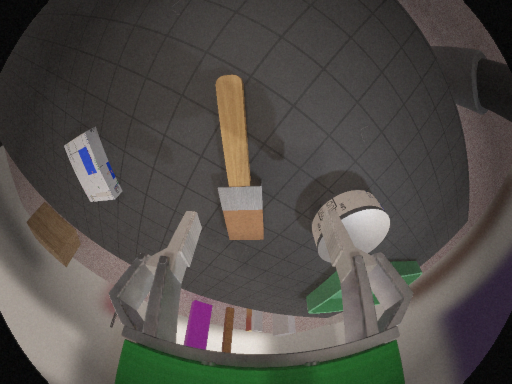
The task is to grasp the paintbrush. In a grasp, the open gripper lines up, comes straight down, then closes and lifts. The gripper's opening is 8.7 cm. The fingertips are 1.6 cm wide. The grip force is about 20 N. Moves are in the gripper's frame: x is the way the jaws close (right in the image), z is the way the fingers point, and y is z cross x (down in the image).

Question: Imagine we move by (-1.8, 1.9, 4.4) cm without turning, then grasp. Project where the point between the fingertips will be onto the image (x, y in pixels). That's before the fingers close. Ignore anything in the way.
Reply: (242, 202)

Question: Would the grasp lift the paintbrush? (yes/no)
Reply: yes

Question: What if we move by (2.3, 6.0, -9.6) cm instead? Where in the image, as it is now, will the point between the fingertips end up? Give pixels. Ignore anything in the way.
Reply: (294, 372)

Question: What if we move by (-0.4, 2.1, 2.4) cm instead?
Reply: (256, 218)

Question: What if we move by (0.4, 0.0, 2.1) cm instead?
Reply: (266, 202)

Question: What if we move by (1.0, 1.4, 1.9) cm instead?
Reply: (273, 216)

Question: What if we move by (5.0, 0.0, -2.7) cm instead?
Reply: (342, 249)

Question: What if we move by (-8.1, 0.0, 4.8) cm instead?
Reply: (177, 184)

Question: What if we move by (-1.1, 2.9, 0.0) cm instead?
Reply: (246, 246)
